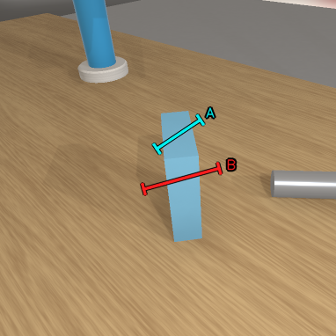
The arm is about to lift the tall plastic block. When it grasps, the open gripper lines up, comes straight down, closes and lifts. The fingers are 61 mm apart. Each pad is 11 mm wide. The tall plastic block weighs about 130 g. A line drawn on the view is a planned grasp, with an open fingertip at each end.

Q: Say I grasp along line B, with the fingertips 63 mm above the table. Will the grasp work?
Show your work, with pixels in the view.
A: Open fingertips: (143, 189) and (219, 168)
Way in: clear.
The fingers overlap it by 25 mm from their tips.
Width at the pads: 26 mm
Once gripped, the pads press on it about 5° from head-on.
Weight: about 130 g
Center of mass: (181, 175), 27 mm horizontally from the middle of where it's gripped
The pads can hold that.
Answer: Yes
